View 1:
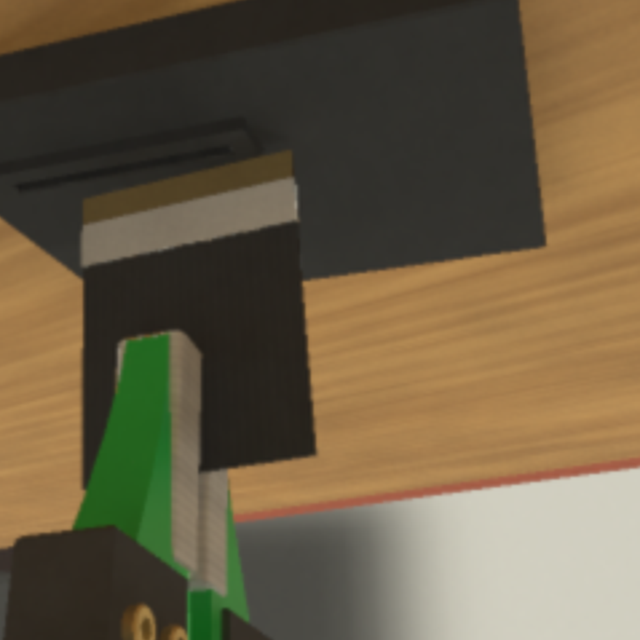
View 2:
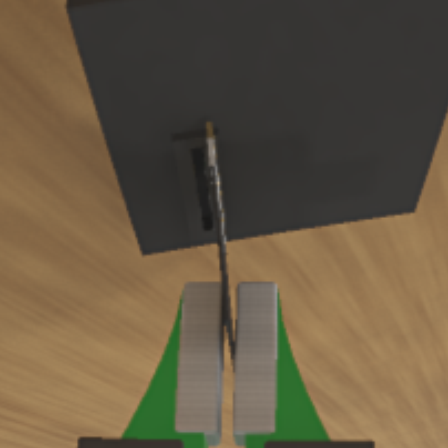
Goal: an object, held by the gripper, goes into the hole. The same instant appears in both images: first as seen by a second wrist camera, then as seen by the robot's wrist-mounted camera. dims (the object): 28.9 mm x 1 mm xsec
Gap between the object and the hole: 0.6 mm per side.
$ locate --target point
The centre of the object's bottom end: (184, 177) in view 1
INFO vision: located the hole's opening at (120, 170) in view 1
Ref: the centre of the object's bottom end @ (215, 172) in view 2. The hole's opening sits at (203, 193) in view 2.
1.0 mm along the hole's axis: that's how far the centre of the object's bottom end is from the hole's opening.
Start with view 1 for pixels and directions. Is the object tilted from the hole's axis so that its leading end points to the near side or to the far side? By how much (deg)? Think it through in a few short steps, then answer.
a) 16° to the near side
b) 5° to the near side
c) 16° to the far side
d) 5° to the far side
Leading end at (184, 177)
20 mm back along its center line: (189, 317)
If it were straight, that would be at (185, 322)
The difference has a component of 4.8 px to the near side
At about 2.75 px/mm, that's 4.8 / 2.75 = 1.7 mm
Its rear end leans asin(1.7 / 20) = 5° that way, so its leading end points to the far side
Answer: d
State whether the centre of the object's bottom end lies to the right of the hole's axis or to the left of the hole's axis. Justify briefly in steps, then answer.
Leading end at (184, 177), hole at (120, 170)
Gap along the axis ≈ 1.0 mm
Pushed straight in, it lands at (184, 170)
Its miss has a component of 64.5 px right
Scale that way ≈ 7.75 px/mm
Offset = 64.5 / 7.75 = 8.3 mm
Answer: right
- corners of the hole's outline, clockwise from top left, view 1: (13, 185), (227, 146), (232, 154), (21, 192)
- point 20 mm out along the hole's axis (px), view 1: (117, 315)
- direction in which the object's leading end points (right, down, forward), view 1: [-0.05, -0.93, 0.37]
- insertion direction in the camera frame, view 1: [-0.02, -0.96, 0.29]
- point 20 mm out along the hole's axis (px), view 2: (217, 279)
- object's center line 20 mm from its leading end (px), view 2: (223, 259)
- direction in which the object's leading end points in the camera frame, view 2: [-0.12, -0.87, 0.48]
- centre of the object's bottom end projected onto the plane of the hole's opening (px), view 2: (214, 168)
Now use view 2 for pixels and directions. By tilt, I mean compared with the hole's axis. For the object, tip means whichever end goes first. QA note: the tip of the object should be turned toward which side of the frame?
Left
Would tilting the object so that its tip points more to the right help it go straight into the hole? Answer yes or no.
no
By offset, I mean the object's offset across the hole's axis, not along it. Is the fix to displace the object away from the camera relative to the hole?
Yes
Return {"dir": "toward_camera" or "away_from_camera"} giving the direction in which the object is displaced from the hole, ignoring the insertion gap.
{"dir": "toward_camera"}
